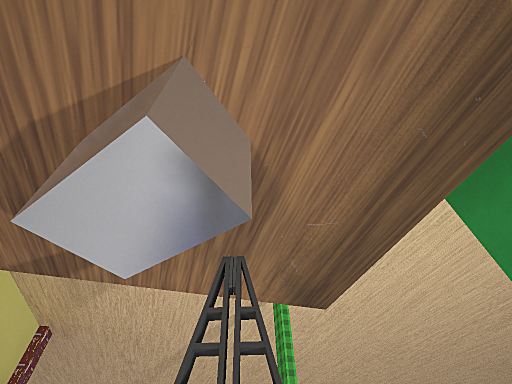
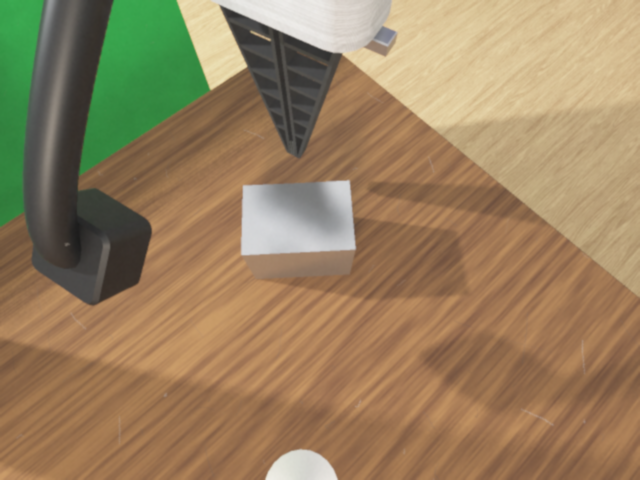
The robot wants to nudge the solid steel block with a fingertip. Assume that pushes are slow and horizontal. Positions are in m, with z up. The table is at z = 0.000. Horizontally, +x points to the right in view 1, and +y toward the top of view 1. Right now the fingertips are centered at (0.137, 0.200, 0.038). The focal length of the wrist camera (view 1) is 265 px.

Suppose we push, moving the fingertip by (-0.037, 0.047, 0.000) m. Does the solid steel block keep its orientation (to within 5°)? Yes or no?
No

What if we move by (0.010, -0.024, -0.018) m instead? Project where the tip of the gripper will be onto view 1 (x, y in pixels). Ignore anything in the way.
(253, 257)

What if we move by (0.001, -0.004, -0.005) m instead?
(235, 257)

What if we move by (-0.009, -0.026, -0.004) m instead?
(221, 280)
